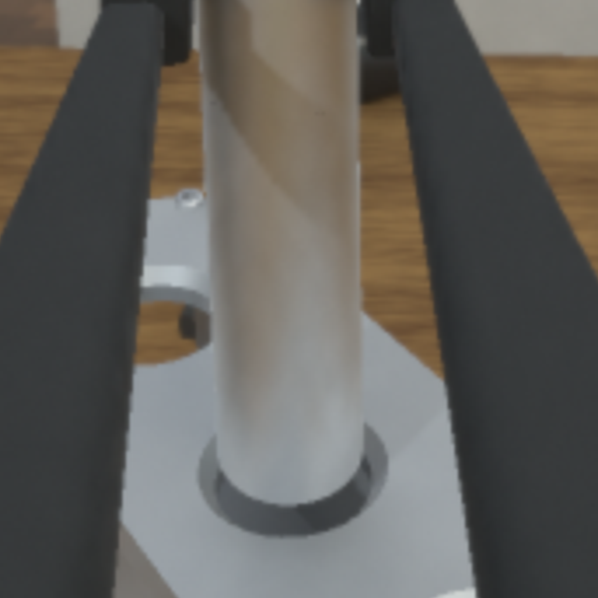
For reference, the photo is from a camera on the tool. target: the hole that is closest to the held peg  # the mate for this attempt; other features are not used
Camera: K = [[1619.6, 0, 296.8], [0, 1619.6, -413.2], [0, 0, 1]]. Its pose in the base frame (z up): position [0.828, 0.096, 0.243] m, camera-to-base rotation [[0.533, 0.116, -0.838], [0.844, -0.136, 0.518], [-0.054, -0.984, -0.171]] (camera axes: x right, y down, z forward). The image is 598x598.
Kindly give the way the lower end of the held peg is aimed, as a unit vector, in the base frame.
[-0.10, 0.03, -0.99]

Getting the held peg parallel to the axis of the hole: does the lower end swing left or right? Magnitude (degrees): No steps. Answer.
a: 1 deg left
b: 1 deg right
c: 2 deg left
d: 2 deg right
d

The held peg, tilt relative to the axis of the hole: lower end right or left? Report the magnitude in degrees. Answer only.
left, 2 deg

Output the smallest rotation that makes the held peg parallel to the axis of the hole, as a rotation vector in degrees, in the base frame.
[-2, -6, 0]

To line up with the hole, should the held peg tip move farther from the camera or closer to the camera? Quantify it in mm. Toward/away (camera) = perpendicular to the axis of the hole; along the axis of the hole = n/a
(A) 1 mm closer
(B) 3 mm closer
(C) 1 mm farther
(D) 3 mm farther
C

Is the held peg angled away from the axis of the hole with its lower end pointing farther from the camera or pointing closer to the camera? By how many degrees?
farther, 6 deg

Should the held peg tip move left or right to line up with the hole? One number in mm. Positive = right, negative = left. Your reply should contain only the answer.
0

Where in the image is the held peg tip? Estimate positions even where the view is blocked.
(290, 445)

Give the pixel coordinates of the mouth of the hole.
(292, 466)

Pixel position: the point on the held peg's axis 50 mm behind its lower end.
(278, 31)

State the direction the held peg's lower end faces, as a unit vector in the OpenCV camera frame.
[0.02, 0.96, 0.27]

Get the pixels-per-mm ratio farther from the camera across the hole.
6.5

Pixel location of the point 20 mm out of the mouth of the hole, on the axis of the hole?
(282, 298)

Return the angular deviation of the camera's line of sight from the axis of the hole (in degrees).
52 deg

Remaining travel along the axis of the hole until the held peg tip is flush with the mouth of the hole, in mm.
3 mm

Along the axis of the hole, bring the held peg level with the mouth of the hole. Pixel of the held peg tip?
(291, 473)

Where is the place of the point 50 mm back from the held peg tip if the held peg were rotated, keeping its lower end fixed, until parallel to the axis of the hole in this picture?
(263, 8)
